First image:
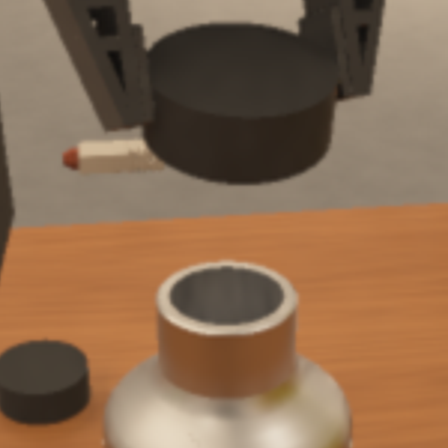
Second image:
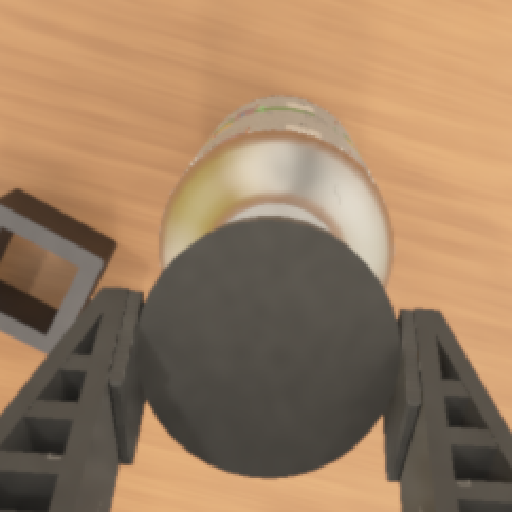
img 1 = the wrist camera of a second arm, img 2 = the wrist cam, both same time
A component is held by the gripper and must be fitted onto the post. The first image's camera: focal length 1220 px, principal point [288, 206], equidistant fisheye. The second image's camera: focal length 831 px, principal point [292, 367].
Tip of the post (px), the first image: [226, 294]
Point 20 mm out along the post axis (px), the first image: [226, 189]

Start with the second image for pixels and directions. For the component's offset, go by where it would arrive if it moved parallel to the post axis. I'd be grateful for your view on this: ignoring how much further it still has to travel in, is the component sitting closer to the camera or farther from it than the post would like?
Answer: closer
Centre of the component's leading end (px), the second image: [269, 334]
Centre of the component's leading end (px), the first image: [236, 132]
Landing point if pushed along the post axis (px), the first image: [236, 307]
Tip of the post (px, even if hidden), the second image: [273, 293]
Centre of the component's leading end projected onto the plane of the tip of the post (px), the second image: [274, 267]
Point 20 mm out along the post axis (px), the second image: [271, 335]
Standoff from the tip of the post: 32 mm

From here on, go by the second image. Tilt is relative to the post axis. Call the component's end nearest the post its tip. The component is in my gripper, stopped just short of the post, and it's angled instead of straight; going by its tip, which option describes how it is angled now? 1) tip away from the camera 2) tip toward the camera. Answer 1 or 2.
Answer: 1

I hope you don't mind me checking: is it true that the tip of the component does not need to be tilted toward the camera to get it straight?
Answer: No
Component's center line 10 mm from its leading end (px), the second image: [268, 350]
